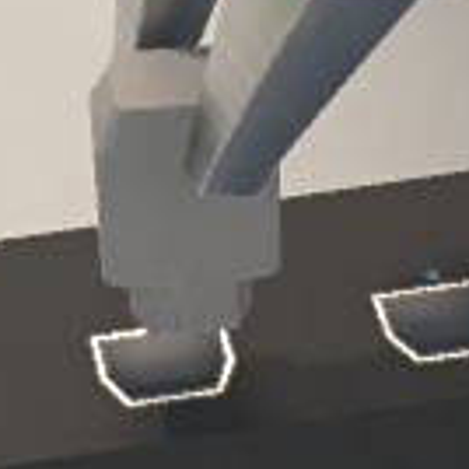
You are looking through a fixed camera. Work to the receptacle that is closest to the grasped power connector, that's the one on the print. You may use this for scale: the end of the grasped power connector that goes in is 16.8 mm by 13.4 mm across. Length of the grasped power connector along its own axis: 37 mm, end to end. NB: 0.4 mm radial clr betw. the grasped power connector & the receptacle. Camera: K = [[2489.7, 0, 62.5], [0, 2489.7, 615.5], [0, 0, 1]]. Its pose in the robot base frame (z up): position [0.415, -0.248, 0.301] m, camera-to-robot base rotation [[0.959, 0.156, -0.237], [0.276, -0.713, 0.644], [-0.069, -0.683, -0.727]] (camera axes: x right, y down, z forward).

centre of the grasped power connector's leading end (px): (190, 302)
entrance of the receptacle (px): (165, 363)
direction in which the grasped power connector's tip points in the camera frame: [0.07, 0.68, 0.73]
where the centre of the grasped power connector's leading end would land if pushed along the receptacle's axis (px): (193, 366)
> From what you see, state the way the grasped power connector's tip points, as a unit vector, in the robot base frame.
[0.00, 0.00, -1.00]
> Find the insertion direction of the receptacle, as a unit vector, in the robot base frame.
[0.00, 0.00, -1.00]
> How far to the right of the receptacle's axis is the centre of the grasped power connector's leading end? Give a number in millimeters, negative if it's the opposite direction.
+3.9
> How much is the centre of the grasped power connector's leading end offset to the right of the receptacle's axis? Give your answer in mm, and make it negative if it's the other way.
+3.9
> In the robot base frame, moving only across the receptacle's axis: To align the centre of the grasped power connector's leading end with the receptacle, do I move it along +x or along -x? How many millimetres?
4.0 mm -x
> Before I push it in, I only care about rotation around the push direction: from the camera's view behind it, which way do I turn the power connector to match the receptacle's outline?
Counterclockwise
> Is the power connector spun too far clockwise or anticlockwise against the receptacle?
clockwise
